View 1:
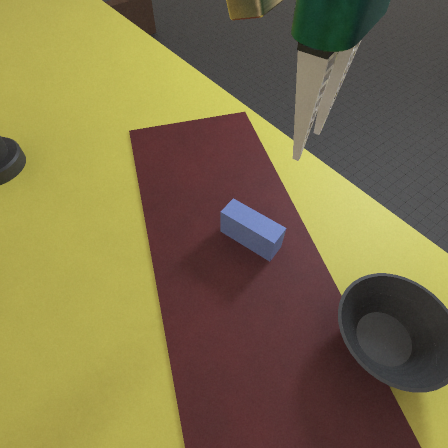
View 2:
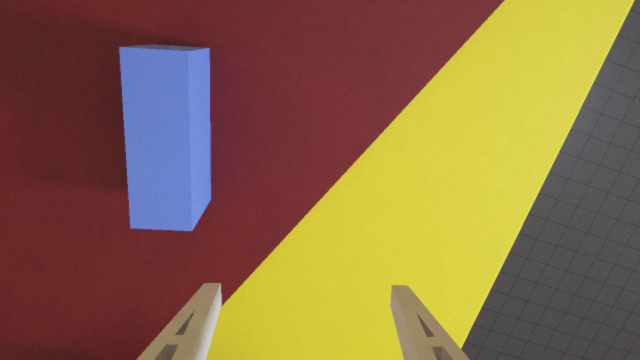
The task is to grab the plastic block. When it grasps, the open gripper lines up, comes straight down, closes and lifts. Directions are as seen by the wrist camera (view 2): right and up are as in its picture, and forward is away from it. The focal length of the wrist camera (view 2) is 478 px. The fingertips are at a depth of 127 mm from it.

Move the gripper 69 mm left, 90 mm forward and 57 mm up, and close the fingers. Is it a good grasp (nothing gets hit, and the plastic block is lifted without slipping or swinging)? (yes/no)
yes

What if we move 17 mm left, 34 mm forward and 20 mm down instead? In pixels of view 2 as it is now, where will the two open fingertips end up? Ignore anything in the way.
[192, 330] and [326, 331]

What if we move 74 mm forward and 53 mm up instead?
[257, 124] and [364, 126]

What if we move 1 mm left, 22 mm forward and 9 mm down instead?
[234, 306] and [378, 307]

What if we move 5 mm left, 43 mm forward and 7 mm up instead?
[233, 245] and [360, 246]
